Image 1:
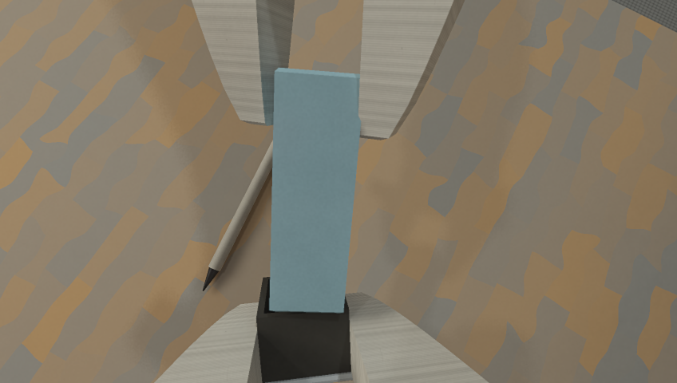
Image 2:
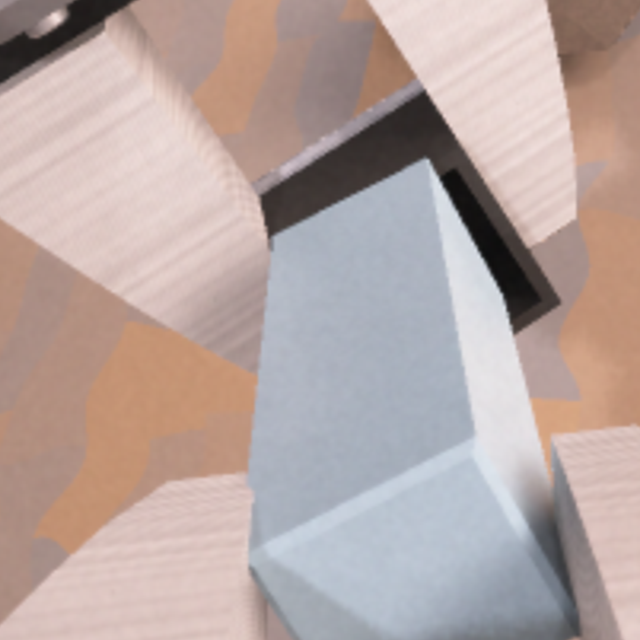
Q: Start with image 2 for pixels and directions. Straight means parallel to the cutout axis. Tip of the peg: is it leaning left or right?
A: Right.
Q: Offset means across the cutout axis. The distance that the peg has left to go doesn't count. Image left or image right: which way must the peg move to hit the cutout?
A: Image right
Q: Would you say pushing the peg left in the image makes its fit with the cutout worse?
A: Yes
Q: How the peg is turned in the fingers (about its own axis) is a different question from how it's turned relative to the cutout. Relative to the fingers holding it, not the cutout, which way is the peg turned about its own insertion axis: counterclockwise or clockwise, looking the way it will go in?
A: Counterclockwise
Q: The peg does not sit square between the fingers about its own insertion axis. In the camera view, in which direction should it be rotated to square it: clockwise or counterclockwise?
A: Clockwise
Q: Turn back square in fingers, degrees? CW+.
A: +23°
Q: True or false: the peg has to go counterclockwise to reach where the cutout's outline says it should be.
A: True.
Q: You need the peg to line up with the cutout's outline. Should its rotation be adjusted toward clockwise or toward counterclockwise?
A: It should be adjusted toward counterclockwise.
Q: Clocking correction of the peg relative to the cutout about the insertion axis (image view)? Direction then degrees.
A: CCW 4 deg
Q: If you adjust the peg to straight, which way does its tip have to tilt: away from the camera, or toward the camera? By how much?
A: Toward the camera, 5 degrees
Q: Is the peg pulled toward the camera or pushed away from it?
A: pulled
